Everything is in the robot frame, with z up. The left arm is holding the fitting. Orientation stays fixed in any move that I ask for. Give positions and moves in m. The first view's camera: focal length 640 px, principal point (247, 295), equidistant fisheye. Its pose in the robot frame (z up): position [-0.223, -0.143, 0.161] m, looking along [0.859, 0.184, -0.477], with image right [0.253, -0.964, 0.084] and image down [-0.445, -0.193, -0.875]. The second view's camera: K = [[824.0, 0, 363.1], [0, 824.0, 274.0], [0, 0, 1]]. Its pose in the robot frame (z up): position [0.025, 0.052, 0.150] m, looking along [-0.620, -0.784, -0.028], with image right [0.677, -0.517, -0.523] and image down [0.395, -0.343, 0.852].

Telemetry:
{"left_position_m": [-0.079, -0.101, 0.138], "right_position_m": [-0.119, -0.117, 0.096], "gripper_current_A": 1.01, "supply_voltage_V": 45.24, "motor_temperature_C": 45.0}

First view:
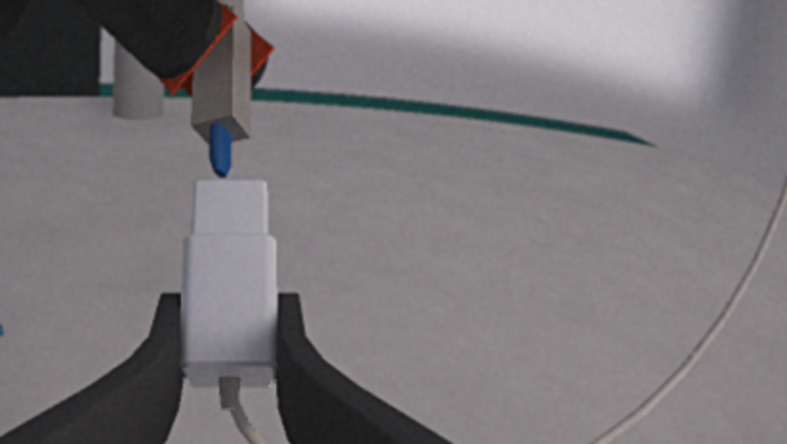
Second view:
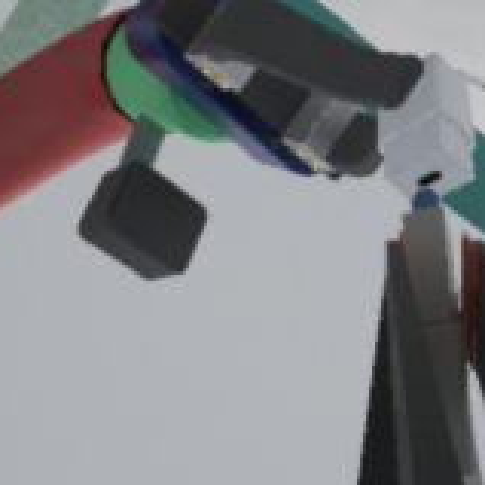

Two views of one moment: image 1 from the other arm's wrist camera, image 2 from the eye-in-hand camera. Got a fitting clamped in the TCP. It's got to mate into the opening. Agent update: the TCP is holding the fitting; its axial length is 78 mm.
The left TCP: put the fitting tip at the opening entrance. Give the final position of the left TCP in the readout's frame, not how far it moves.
[-0.083, -0.105, 0.134]
